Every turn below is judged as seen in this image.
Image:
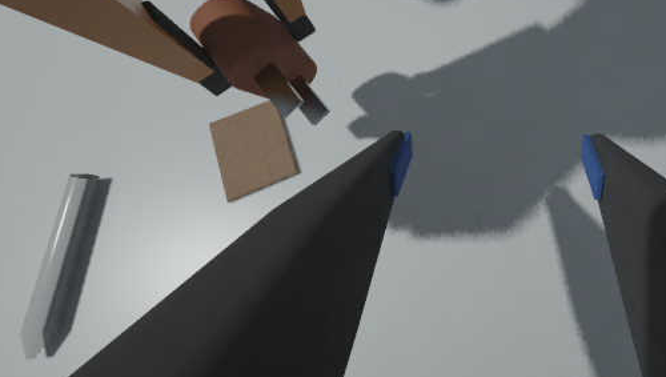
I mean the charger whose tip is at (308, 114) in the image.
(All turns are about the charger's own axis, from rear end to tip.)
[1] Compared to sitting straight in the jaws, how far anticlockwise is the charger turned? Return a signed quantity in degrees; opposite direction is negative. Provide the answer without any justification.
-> 16.3
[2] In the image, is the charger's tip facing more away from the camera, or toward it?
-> toward
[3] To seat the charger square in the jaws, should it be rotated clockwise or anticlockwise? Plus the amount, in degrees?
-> clockwise, 16.3 degrees
